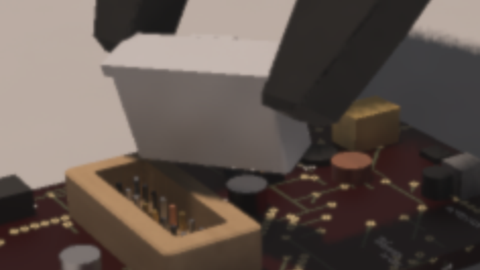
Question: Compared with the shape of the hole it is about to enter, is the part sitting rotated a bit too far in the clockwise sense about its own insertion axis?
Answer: No
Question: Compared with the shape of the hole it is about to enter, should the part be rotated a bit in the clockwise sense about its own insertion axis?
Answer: Yes
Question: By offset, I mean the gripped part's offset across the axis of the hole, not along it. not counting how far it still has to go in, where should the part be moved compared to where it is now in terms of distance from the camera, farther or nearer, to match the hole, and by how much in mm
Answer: nearer, 5.9 mm
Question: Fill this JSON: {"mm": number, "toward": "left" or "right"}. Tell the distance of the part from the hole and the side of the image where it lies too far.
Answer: {"mm": 10.4, "toward": "right"}
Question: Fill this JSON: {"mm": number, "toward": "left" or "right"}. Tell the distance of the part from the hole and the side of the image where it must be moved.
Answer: {"mm": 10.4, "toward": "left"}
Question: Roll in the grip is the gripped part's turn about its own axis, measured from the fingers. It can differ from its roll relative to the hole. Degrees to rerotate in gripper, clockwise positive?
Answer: +15°
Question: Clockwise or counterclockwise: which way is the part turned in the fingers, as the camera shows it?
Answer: counterclockwise
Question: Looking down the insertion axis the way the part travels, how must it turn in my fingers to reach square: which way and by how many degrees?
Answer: Clockwise, 15 degrees
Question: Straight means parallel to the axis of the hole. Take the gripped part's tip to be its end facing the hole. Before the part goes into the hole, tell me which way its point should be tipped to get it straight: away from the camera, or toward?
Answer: Toward
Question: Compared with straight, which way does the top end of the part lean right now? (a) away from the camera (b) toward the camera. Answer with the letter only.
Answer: b
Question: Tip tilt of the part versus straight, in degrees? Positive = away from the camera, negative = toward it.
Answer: +9°
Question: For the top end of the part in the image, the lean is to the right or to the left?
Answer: left
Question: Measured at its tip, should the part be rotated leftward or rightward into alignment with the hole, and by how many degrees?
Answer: Leftward, 12°
